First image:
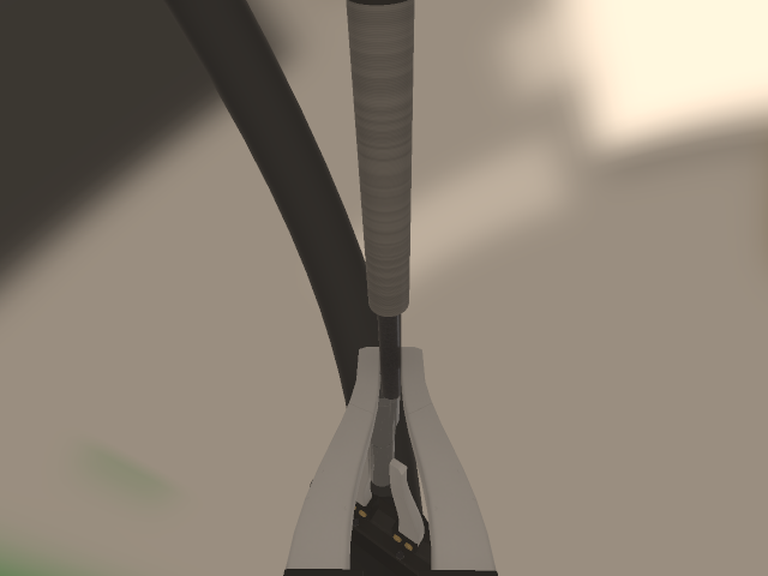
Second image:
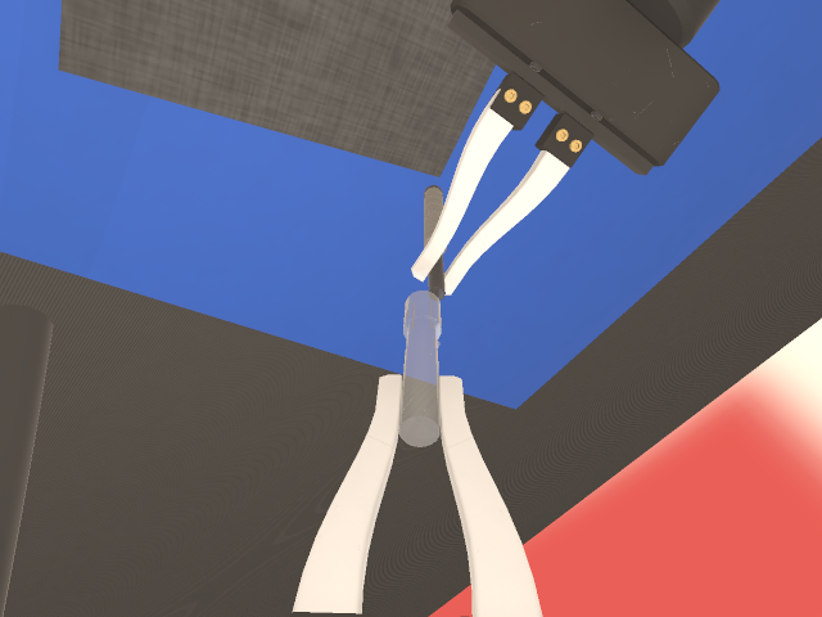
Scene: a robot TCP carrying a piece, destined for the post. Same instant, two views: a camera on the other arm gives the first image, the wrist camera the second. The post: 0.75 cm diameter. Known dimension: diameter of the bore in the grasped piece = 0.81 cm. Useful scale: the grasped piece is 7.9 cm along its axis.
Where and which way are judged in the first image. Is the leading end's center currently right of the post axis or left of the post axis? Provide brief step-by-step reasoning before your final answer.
Leading end at [381, 389], post at [391, 392]
Gap along the axis ≈ 6.6 mm
Pushed straight on, it lands at [380, 380]
Its miss has a component of 10.2 px left
Scale that way ≈ 2.57 px/mm
Offset = 10.2 / 2.57 = 4.0 mm
So: Left
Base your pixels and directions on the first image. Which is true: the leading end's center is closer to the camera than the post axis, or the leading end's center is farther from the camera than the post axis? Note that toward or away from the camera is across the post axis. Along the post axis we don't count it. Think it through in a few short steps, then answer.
The first image: leading end at [381, 389], post at [391, 392]
The second image: leading end at [422, 305], post at [437, 294]
Let g be the gap along the axis, d the offset away from the first image's camera, and s the offset to the right in the first image
s ≈ -4.0 mm
In the first image it looks -0.9 mm out along the axis: 0.53 g - 0.85 d - 0.02 s = -0.9
In the second image it looks 4.6 mm out along the axis: 0.5 g + 0.67 d + 0.55 s = 4.6
Solving: g = 6.6 mm, d = 5.2 mm
So: Farther
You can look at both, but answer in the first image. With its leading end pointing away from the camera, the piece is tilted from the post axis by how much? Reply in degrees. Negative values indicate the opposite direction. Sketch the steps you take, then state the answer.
Leading end at [381, 389]
50 mm back along its center line: [381, 448]
If it were straight, that would be at [384, 446]
The difference has a component of 2.5 px closer to the camera
At about 1.99 px/mm, that's 2.5 / 1.99 = 1.3 mm
Its rear end leans asin(1.3 / 50) = 1° that way, so its leading end points farther from the camera
So: 1
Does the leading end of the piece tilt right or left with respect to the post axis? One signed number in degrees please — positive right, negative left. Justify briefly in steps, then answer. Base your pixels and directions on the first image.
Leading end at [381, 389]
50 mm back along its center line: [381, 448]
If it were straight, that would be at [384, 446]
The difference has a component of 2.9 px left
At about 2.09 px/mm, that's 2.9 / 2.09 = 1.4 mm
Its rear end leans asin(1.4 / 50) = 2° that way, so its leading end points right
So: 2
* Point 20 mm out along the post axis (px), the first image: [392, 417]
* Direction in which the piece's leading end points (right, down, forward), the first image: [0.00, -0.72, -0.70]
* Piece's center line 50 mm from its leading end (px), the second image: [421, 374]
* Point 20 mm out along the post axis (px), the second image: [438, 318]
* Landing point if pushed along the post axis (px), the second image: [422, 297]
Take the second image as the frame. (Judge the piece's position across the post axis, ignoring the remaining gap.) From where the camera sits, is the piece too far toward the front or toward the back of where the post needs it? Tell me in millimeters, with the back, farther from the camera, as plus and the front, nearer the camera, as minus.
+1.7 mm
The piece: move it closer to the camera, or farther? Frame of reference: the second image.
Closer
